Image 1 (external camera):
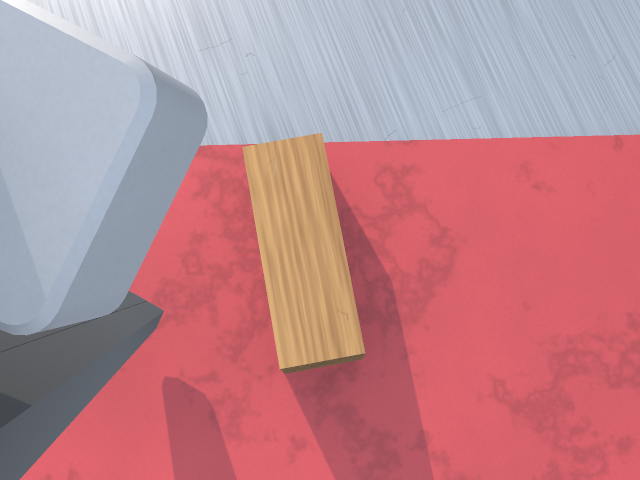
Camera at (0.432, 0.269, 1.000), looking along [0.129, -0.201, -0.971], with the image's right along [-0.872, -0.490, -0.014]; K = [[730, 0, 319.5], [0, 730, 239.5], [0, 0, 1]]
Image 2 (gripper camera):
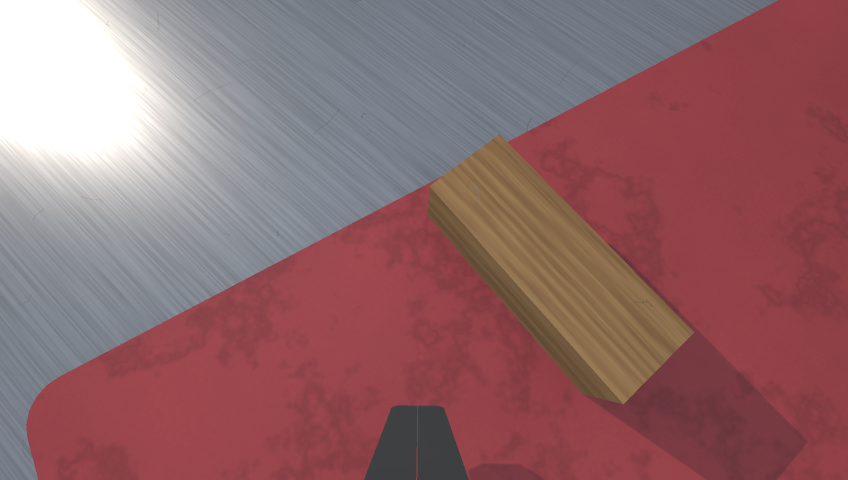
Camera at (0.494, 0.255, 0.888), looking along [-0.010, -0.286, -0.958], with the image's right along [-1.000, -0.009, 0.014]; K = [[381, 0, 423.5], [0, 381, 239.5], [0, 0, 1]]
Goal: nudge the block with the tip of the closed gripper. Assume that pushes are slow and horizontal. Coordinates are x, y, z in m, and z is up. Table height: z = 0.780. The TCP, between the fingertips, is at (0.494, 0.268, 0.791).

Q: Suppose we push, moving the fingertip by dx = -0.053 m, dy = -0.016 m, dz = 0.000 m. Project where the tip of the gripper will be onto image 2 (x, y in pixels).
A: (633, 346)

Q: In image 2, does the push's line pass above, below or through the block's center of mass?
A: Below it

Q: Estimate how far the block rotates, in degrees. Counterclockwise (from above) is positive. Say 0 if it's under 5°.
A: 26
